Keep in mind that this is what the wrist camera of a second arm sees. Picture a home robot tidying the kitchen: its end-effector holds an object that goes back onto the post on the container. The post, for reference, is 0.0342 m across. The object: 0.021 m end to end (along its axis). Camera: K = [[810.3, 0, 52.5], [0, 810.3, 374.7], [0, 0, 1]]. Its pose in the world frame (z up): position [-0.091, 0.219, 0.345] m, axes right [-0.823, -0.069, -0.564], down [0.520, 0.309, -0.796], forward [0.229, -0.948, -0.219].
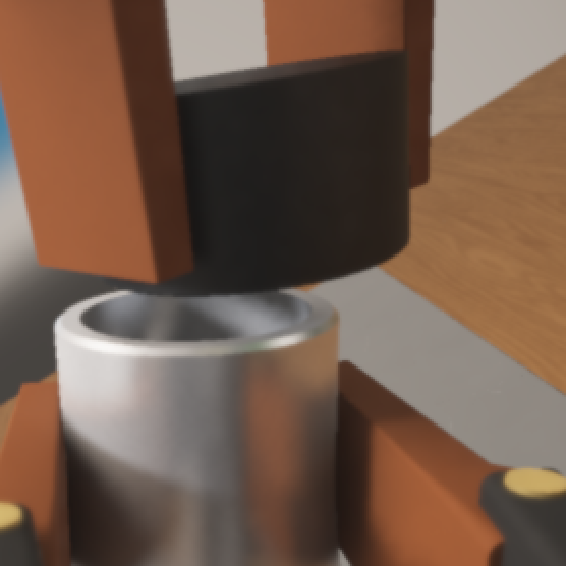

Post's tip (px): [192, 310]
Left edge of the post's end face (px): [62, 314]
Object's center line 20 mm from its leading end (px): [232, 87]
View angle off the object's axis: 76°
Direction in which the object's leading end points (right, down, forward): [0.16, 0.92, 0.35]
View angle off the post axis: 76°
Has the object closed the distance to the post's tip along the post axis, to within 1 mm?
No
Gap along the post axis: 5.7 mm
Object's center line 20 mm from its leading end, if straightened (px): [244, 85]
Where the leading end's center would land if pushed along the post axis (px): [246, 296]
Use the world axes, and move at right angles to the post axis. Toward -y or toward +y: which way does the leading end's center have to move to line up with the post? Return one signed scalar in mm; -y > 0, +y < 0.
-6.0
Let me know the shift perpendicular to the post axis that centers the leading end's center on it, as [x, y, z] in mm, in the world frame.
[6.4, 6.0, 3.7]
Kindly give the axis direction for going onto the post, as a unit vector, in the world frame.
[0.50, 0.00, -0.87]
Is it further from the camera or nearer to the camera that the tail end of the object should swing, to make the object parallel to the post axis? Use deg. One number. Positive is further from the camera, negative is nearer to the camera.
4
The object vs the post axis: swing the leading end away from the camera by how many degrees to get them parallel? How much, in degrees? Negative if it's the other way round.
-4
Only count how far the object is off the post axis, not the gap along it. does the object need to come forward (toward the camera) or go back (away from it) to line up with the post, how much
forward, 6.9 mm
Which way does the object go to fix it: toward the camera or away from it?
Toward the camera, 6.9 mm.
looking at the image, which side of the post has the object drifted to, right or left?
right
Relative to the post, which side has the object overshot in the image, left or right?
Right
